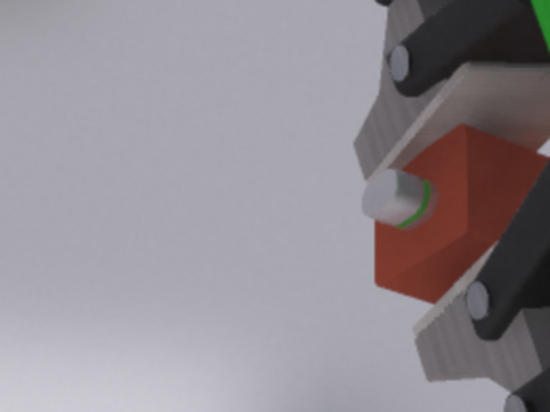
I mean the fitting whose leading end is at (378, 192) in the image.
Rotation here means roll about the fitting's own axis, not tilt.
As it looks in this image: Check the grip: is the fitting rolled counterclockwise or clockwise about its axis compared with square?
clockwise
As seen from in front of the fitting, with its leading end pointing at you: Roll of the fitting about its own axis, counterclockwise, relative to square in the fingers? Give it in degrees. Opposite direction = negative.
-7
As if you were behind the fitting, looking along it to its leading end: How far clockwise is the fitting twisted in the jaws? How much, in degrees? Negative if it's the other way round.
-7
